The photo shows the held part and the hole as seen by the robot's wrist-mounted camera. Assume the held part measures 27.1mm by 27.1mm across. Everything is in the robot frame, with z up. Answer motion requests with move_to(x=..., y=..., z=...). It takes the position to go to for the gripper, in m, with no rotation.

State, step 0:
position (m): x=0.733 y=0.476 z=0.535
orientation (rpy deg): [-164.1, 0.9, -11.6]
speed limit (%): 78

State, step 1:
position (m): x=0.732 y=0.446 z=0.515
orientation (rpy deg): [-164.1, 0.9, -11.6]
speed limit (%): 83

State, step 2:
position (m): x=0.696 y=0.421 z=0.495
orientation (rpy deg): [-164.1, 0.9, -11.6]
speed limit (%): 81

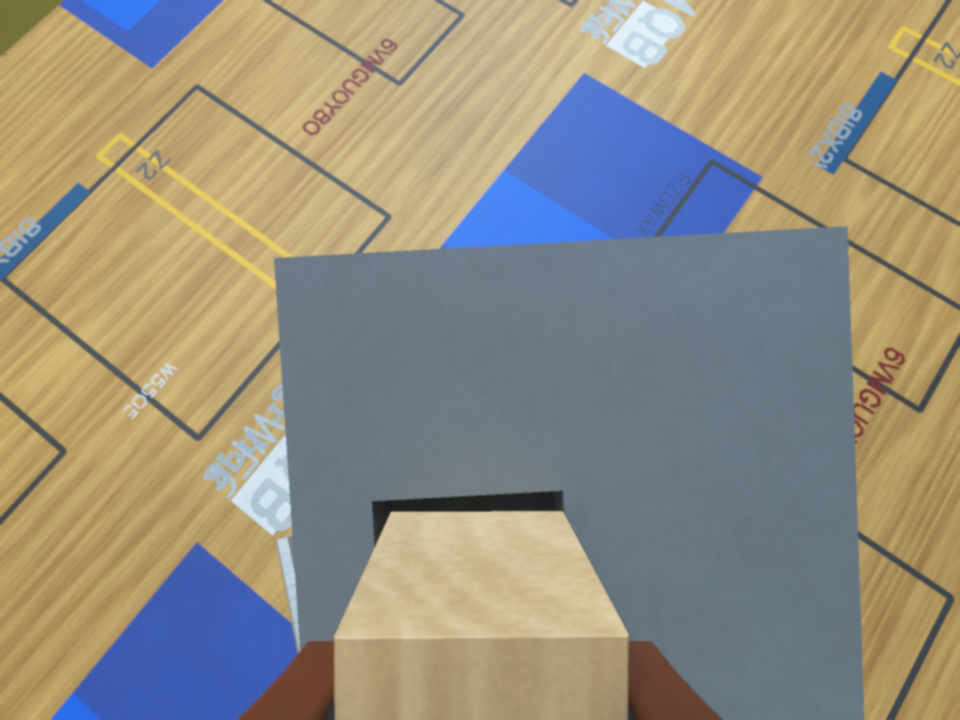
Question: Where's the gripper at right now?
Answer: x=0.696 y=0.421 z=0.495
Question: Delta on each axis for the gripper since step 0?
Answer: x=-0.037 y=-0.055 z=-0.040
